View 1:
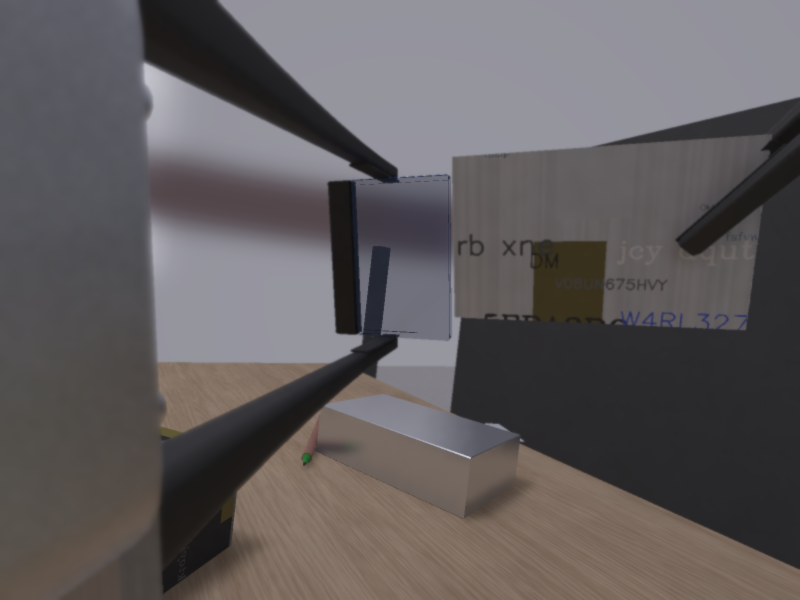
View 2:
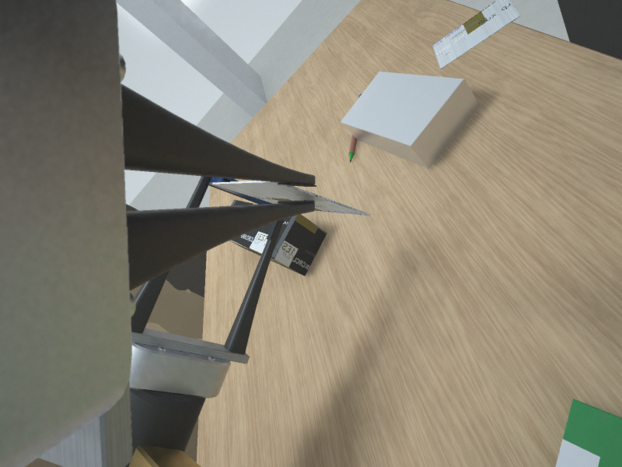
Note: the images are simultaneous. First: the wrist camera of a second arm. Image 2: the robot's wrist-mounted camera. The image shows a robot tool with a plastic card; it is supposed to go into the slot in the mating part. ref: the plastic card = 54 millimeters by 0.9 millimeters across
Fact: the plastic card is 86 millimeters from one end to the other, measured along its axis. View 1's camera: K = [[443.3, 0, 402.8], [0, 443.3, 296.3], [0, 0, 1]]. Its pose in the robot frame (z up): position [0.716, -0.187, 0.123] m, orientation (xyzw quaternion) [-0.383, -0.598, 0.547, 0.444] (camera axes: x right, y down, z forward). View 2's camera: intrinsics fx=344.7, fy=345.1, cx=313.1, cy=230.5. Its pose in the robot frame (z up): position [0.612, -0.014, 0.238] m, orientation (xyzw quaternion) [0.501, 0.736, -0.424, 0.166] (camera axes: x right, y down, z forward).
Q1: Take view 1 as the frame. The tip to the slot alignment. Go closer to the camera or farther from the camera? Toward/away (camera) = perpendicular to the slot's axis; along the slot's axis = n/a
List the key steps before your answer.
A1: View 1: tip at (453, 240), slot at (449, 259)
View 2: tip at (252, 196), slot at (261, 193)
Let g be the gap along the axis, d the offset away from view 1's camera, and s the offset downward in view 1
s ≈ -6.7 mm
In view 1 it looks 1.1 mm out along the axis: 0.98 g + 0.21 d = 1.1
In view 2 it looks 1.6 mm across the axis (down is positive): -0.92 d + 0.38 s = 1.6
Solving: g = 2.1 mm, d = -4.5 mm
Answer: Farther
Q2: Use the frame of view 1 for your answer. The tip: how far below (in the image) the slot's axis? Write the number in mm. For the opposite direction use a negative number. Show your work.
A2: Tip at (453, 240), slot at (449, 259)
Gap along the axis ≈ 2.2 mm
Pushed straight in, it lands at (447, 240)
Its miss has a component of 19.5 px up in the image
Scale that way ≈ 2.91 px/mm
Offset = 19.5 / 2.91 = 6.7 mm
Answer: -6.7
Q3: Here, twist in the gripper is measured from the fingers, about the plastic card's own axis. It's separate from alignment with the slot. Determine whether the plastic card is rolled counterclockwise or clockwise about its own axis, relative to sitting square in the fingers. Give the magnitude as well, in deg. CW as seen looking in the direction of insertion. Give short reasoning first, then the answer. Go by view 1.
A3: Across its tip, its midline runs from (451, 161) to (454, 313)
Square in the fingers, that would run from (447, 163) to (458, 305)
So it's rolled about 16° clockwise
Answer: 16° clockwise
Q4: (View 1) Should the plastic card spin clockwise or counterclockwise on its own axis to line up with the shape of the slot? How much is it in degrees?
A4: 3° clockwise
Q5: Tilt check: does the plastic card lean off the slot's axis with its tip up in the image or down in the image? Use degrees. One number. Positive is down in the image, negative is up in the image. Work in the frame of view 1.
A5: 0
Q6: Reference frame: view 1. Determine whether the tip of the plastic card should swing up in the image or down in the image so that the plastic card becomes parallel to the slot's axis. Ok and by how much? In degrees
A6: 0°
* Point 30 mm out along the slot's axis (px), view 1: (539, 259)
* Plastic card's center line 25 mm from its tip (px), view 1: (530, 239)
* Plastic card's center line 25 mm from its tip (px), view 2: (268, 196)
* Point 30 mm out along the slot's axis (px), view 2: (282, 194)
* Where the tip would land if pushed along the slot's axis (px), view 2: (250, 196)
